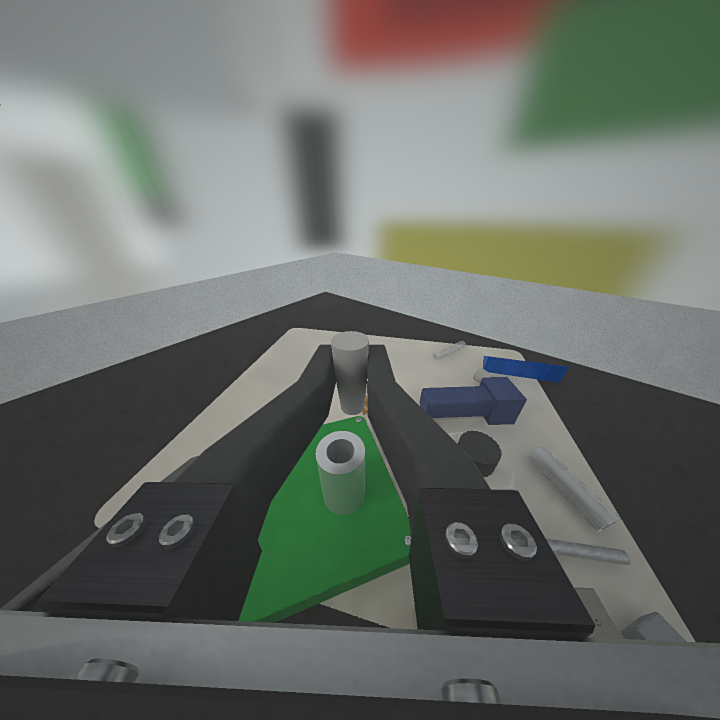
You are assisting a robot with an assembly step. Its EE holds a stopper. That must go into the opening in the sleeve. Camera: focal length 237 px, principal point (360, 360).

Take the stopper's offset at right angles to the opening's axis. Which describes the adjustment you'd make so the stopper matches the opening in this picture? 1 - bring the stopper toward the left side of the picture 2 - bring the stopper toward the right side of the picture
1
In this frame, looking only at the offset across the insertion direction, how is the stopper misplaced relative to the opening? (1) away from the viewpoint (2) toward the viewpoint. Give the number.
1
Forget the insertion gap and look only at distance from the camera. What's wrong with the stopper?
Too far from the camera.
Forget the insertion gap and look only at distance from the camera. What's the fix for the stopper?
Move it toward the camera.
